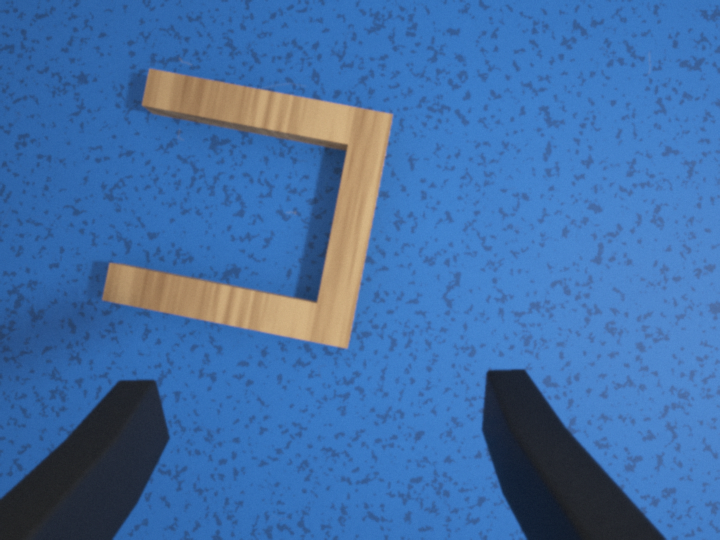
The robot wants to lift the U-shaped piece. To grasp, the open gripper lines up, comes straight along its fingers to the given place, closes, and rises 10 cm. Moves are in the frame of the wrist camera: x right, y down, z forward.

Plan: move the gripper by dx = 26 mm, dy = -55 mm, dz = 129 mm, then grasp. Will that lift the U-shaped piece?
Yes.

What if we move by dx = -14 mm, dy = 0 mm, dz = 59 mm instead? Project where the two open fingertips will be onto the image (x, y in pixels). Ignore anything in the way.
(190, 361) and (397, 355)

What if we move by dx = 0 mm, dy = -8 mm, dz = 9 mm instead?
(177, 365) and (474, 357)

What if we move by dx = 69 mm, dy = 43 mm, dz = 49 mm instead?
(438, 499) and (660, 494)

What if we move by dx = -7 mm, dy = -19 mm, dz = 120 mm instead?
(250, 296) and (403, 292)

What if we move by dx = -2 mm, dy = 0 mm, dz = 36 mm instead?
(206, 375) and (447, 369)

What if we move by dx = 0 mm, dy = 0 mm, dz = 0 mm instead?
(162, 410) and (482, 402)

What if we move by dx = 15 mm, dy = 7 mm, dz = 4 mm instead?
(237, 437) and (545, 429)
